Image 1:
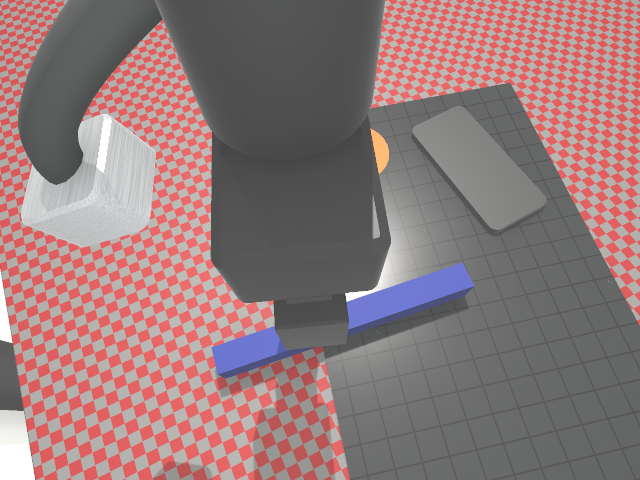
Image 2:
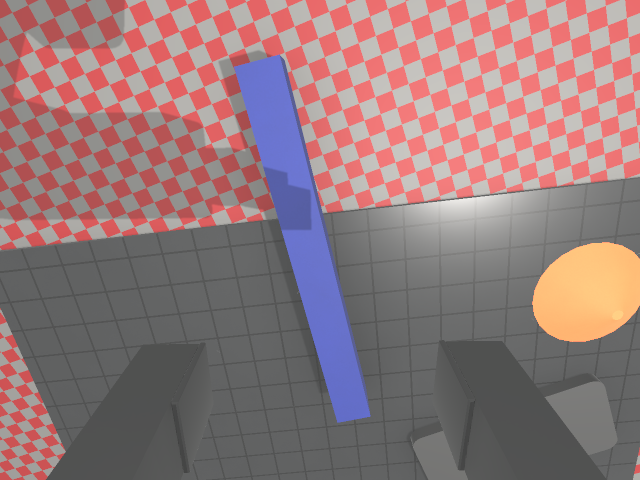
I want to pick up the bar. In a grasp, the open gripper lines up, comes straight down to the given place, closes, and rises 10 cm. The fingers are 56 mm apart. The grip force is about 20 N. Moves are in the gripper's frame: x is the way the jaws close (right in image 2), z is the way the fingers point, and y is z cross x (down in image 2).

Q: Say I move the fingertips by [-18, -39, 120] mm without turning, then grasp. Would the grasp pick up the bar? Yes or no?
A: Yes

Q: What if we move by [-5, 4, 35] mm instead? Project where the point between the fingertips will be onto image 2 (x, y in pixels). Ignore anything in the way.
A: [307, 313]

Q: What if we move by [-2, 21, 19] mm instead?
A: [318, 389]
